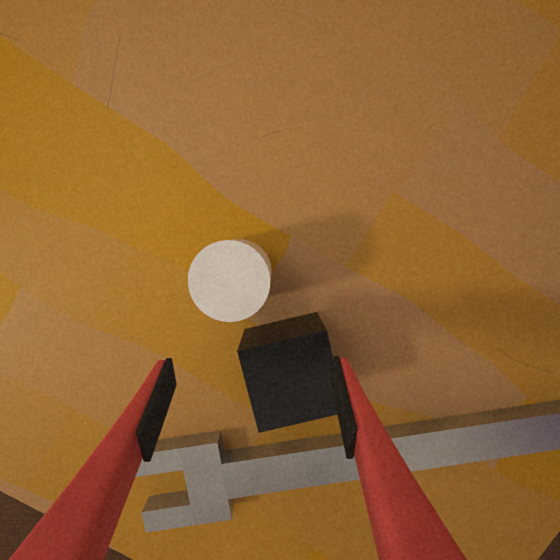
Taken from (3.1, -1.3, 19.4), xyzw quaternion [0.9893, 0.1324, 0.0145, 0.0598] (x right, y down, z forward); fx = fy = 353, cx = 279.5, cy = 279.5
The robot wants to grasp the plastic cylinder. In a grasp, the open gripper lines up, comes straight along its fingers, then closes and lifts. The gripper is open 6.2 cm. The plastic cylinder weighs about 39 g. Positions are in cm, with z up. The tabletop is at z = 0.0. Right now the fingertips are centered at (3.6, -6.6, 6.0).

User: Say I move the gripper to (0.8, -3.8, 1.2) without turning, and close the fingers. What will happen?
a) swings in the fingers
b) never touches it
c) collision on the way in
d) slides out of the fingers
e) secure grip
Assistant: e

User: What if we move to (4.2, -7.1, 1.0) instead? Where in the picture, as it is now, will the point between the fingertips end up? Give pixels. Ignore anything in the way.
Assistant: (267, 347)

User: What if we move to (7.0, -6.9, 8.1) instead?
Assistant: (344, 425)
